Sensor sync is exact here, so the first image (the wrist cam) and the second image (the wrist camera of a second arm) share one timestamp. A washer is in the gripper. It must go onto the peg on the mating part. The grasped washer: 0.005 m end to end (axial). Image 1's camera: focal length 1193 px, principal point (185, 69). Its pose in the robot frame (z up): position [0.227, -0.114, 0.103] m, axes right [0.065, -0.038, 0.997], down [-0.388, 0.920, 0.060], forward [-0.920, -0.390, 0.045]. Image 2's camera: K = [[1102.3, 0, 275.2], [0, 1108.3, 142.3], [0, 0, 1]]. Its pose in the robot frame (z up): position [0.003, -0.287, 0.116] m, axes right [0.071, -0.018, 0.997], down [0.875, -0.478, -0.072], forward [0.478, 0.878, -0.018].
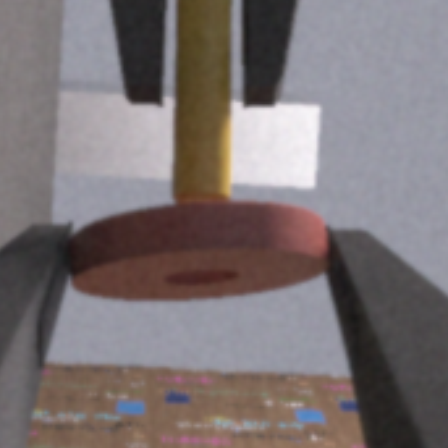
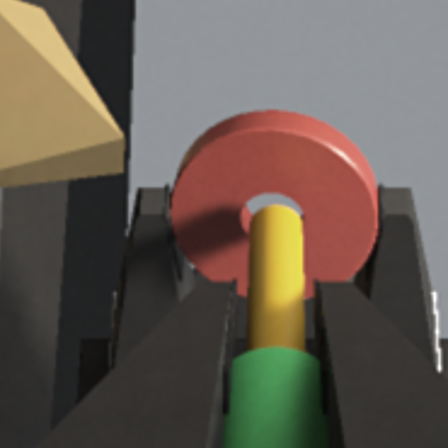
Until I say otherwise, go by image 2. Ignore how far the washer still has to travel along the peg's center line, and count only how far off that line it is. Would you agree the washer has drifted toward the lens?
No
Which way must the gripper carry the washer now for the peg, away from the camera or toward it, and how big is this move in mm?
Toward the camera, 2.7 mm.
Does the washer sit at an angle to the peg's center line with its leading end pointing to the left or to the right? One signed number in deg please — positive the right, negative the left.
-5
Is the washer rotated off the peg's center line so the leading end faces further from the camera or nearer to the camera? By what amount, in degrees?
Nearer, 3°
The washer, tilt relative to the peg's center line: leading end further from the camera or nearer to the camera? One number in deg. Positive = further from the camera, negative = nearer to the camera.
-3
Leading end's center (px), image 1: (197, 232)
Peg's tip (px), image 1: (201, 203)
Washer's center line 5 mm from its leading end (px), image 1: (200, 274)
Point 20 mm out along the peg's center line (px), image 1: (198, 371)
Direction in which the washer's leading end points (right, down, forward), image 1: [-0.07, -0.93, 0.35]
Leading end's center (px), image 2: (272, 220)
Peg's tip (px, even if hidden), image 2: (275, 222)
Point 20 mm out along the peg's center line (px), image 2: (275, 143)
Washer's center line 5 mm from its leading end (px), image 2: (275, 200)
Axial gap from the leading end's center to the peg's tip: 4.1 mm
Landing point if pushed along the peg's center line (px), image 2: (272, 237)
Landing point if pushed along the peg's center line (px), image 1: (197, 199)
